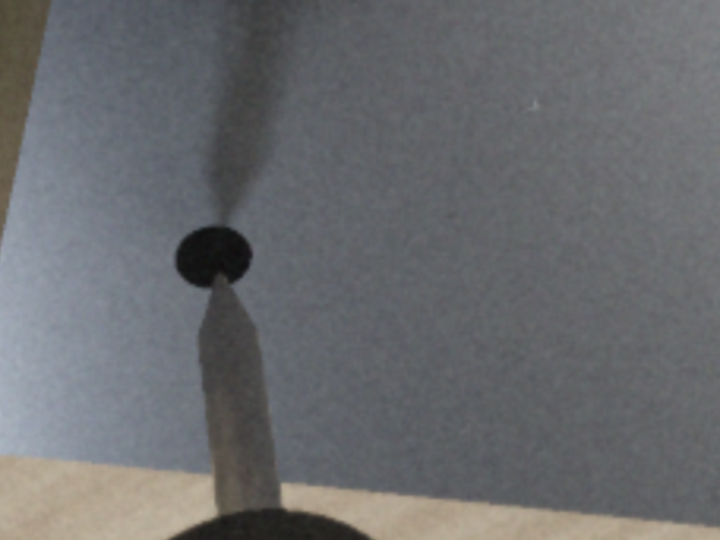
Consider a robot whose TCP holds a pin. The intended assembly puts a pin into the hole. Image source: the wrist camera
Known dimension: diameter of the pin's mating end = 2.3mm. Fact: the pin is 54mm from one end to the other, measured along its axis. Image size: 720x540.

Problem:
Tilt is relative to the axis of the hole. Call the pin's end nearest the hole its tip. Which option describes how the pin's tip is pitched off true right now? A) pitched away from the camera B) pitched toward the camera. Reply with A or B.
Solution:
B
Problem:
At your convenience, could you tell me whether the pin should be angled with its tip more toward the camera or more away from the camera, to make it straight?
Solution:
Away
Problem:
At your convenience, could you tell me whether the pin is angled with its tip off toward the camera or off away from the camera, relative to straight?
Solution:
Toward
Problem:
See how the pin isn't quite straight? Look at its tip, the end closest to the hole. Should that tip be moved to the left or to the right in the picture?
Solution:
Left
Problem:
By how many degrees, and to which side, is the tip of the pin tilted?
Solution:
1.7° to the right
